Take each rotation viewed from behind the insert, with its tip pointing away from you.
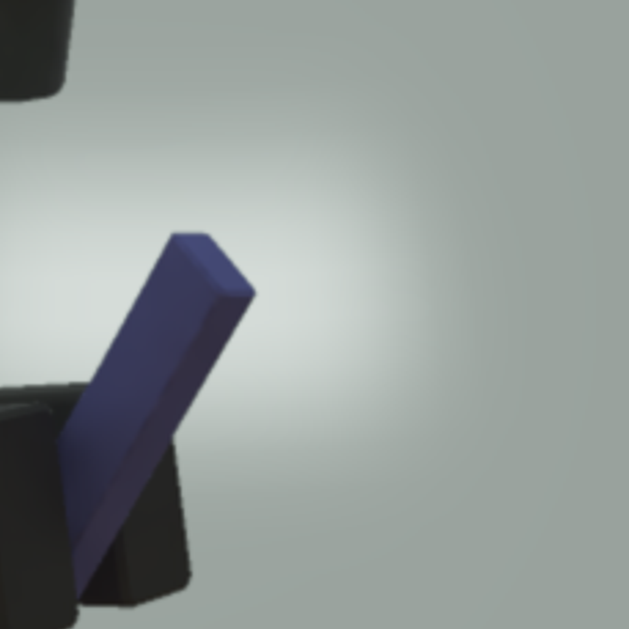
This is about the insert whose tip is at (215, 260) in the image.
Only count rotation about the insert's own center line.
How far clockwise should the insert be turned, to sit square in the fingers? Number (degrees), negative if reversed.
12
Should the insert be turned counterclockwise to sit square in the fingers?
No
